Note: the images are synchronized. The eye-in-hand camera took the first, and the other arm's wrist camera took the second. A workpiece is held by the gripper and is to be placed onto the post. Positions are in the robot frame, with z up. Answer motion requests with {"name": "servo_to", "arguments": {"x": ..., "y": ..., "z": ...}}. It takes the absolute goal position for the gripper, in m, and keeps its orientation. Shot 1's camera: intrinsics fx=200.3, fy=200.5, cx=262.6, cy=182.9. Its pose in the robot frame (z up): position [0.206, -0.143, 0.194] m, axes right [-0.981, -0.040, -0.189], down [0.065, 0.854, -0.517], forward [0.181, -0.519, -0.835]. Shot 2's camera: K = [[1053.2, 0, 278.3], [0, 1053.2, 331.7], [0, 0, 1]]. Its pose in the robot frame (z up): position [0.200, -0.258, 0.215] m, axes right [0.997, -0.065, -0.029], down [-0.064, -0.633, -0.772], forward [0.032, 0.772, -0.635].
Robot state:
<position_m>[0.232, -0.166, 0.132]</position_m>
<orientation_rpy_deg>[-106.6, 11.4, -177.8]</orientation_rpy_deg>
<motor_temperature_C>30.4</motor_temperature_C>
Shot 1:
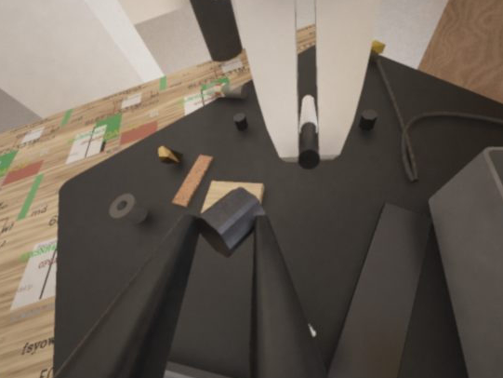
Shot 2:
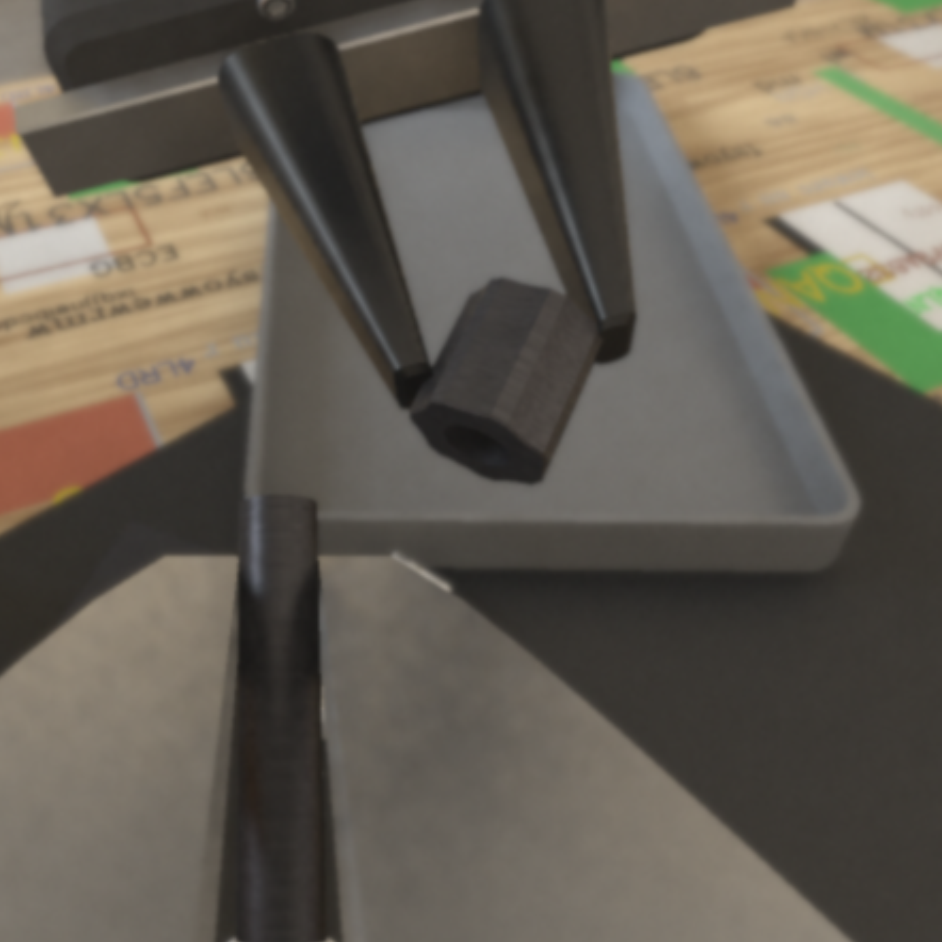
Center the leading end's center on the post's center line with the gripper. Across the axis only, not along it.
{"name": "servo_to", "arguments": {"x": 0.209, "y": -0.171, "z": 0.144}}
